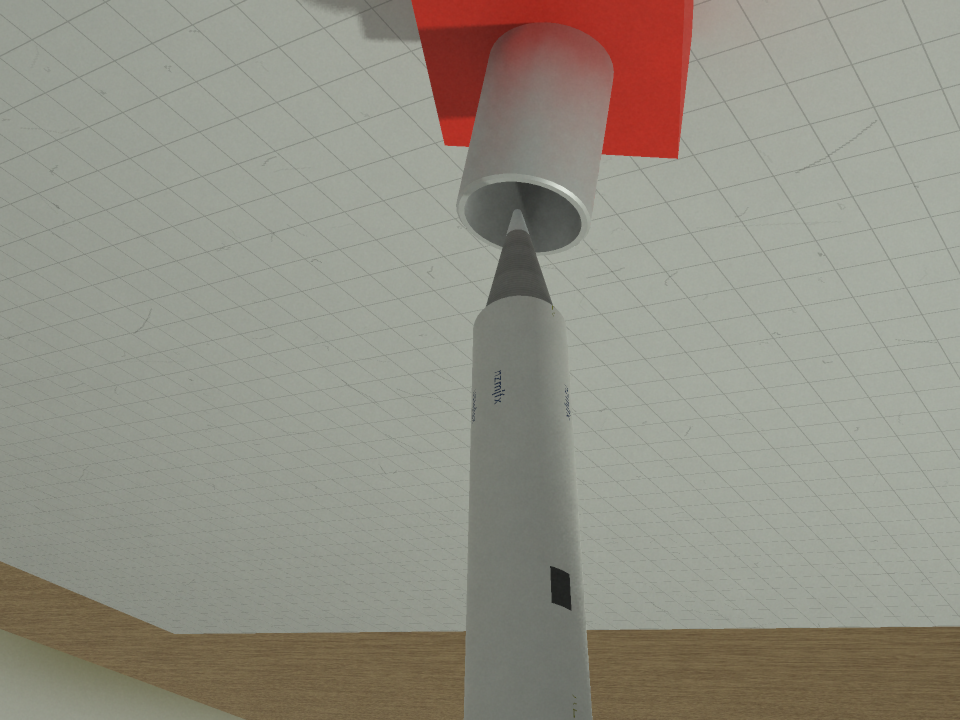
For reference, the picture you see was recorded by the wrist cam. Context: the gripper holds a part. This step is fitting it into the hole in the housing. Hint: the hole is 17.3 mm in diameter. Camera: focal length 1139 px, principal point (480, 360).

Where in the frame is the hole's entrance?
(522, 218)
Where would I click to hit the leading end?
(517, 212)
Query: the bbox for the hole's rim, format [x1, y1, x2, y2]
[464, 181, 581, 252]
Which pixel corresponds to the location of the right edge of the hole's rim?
(580, 229)
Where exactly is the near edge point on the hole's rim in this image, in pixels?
(529, 183)
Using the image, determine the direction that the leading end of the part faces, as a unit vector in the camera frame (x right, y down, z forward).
[0.01, -0.68, 0.73]
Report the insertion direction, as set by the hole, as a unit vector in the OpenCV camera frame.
[0.17, -0.87, 0.46]
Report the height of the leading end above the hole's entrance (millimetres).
2.8
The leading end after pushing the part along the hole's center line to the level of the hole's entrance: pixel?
(520, 196)
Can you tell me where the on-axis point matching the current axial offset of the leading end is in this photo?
(519, 234)
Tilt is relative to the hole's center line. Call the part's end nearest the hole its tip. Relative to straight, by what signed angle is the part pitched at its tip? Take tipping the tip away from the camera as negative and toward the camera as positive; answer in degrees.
-19.6°
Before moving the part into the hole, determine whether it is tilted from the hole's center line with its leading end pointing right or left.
left
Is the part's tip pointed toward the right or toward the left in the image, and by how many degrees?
Toward the left, 7.2°
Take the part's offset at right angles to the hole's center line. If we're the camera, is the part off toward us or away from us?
toward us
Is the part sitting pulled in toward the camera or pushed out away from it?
Pulled in toward the camera, 5.3 mm.
